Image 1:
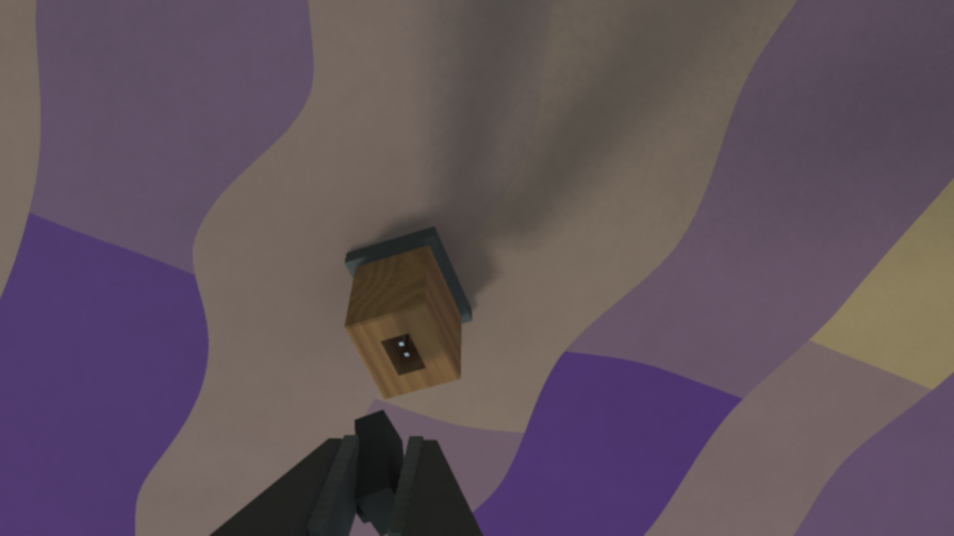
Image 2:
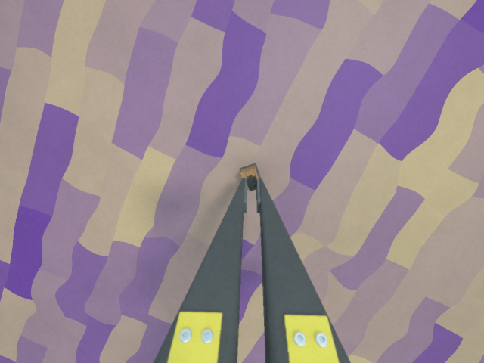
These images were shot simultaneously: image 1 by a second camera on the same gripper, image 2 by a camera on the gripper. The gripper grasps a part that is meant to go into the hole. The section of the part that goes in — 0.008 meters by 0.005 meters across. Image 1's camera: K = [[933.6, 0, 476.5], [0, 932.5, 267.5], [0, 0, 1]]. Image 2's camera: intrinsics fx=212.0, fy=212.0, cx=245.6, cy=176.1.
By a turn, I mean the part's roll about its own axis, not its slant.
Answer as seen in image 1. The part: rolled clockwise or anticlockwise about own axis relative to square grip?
anticlockwise
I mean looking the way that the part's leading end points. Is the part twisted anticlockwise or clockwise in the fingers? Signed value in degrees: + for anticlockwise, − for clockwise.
19.8
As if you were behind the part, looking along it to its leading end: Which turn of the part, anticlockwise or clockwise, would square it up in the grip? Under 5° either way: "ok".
clockwise
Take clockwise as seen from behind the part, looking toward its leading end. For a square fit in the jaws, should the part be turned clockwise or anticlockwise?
clockwise
